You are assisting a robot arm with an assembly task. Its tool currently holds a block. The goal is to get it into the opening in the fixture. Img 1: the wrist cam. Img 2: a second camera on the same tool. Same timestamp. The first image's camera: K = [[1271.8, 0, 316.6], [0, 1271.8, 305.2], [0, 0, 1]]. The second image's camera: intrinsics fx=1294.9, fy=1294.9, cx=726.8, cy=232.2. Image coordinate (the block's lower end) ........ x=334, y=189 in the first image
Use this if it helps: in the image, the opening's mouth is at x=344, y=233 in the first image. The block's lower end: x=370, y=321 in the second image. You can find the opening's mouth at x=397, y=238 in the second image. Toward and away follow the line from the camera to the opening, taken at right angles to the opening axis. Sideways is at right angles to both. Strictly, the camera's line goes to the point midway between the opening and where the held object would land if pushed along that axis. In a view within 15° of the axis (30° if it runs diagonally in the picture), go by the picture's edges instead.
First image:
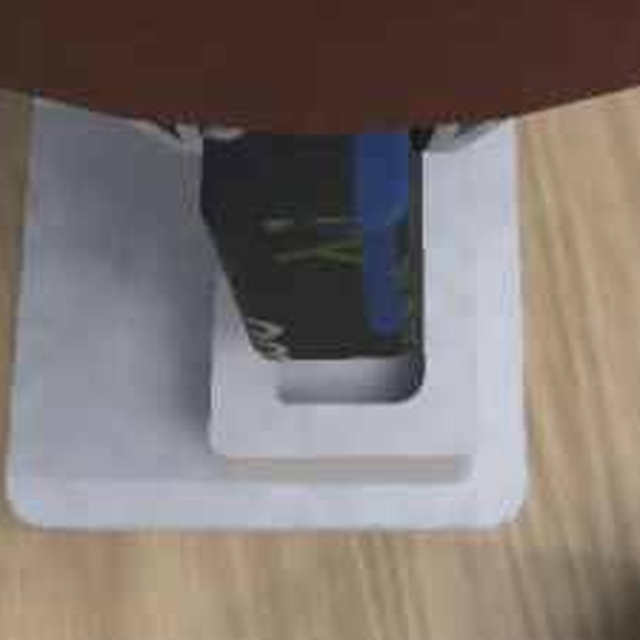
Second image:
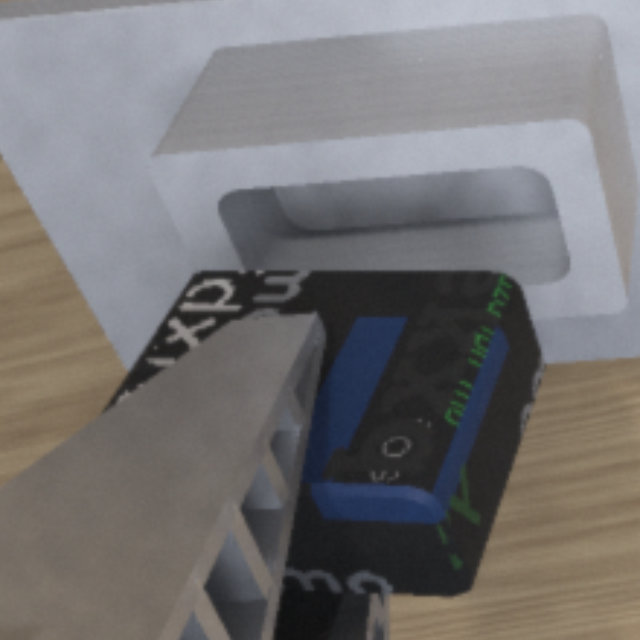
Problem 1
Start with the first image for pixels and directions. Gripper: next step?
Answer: Swing the block's tail end 7° toward the viewer, pivoting on its leading end. Then guide it straight in.
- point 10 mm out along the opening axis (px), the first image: x=337, y=202
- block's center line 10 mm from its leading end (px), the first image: x=326, y=139
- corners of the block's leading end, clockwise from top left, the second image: x=194, y=271, x=513, y=271, x=544, y=371, x=243, y=366
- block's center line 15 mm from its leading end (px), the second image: x=318, y=428
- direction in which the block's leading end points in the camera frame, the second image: [0.14, -0.65, 0.75]
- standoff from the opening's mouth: 14 mm
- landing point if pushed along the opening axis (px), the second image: x=397, y=238
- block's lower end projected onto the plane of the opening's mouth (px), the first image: x=344, y=234

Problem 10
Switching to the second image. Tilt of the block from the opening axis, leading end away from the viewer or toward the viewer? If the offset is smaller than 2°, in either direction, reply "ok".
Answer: toward
